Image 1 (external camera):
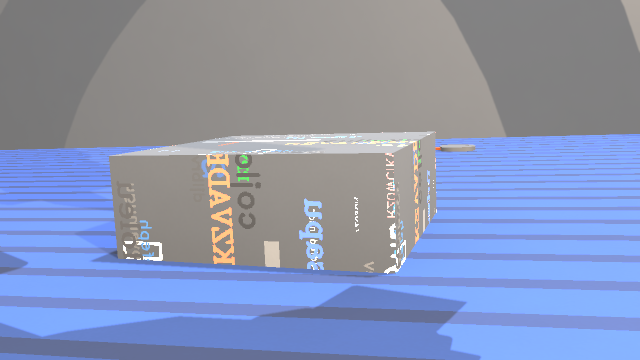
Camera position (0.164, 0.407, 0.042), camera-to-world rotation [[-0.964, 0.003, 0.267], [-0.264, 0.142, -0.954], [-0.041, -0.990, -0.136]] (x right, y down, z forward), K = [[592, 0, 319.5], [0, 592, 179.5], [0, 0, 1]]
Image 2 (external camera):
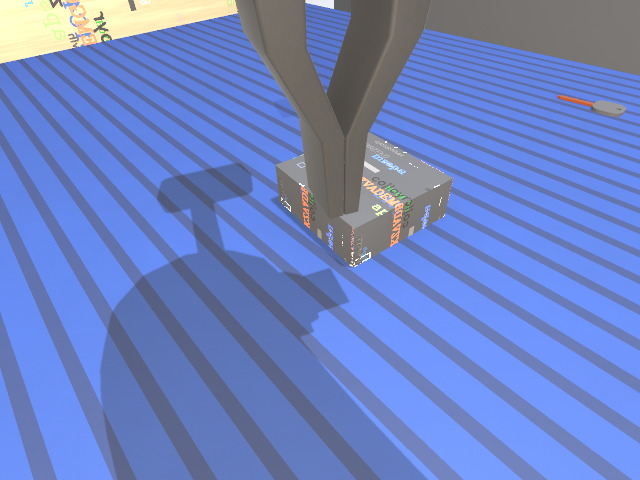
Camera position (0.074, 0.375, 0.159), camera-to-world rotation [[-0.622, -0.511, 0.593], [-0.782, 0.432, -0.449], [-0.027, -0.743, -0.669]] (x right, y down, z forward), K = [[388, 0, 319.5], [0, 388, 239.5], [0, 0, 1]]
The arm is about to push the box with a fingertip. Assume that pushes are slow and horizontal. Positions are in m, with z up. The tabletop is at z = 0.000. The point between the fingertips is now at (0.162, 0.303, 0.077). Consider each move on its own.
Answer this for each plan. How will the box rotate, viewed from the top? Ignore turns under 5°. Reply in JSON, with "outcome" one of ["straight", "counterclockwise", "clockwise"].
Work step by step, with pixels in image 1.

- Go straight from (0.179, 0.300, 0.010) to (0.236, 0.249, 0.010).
Center of mass: (294, 187)
Path: (405, 271) to (231, 214)
Looking along the push, its line passes 0.024 m left of the center of mass.
Pushing on the left turns it clockwise.
Answer: {"outcome": "clockwise"}

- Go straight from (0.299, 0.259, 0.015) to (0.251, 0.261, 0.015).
Center of mass: (294, 187)
Path: (26, 201) to (161, 204)
Looking along the push, its line passes 0.033 m right of the center of mass.
Pushing on the right turns it counterclockwise.
Answer: {"outcome": "counterclockwise"}

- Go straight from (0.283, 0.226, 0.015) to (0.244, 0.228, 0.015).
Center of mass: (294, 187)
Path: (131, 185) to (232, 186)
The line of the push goes through the center of mass.
That leaves almost no lever to turn it.
Answer: {"outcome": "straight"}

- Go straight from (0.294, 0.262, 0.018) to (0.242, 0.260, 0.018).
Center of mass: (294, 187)
Path: (32, 192) to (193, 192)
Looking along the push, its line passes 0.030 m right of the center of mass.
Pushing on the right turns it counterclockwise.
Answer: {"outcome": "counterclockwise"}

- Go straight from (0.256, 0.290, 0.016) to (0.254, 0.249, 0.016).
Center of mass: (294, 187)
Path: (80, 219) to (173, 191)
Looking along the push, its line passes 0.031 m left of the center of mass.
Pushing on the left turns it clockwise.
Answer: {"outcome": "clockwise"}

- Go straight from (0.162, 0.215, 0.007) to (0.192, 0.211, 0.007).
Center of mass: (294, 187)
Path: (492, 203) to (397, 201)
Looking along the push, its line passes 0.021 m right of the center of mass.
Pushing on the right turns it counterclockwise.
Answer: {"outcome": "counterclockwise"}
